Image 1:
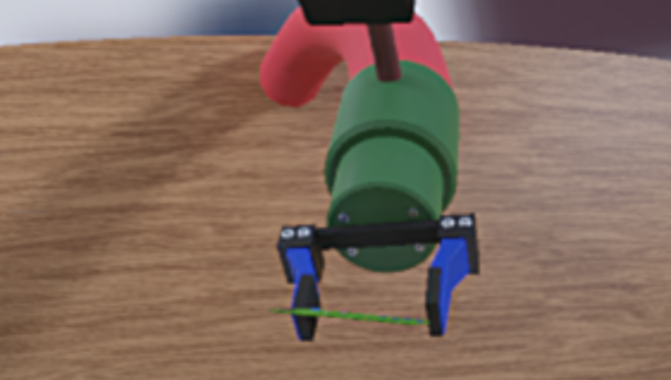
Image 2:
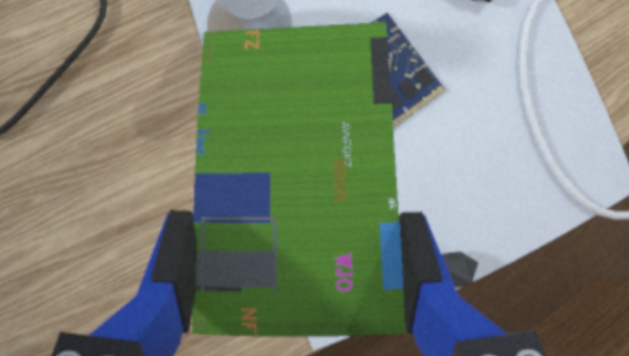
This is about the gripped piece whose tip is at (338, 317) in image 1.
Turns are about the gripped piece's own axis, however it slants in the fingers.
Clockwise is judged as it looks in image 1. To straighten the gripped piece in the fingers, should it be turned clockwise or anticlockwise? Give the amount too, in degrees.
8° anticlockwise

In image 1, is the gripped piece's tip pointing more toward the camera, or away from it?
toward

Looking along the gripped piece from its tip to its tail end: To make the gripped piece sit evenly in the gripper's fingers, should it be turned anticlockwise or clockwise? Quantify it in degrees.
8° anticlockwise
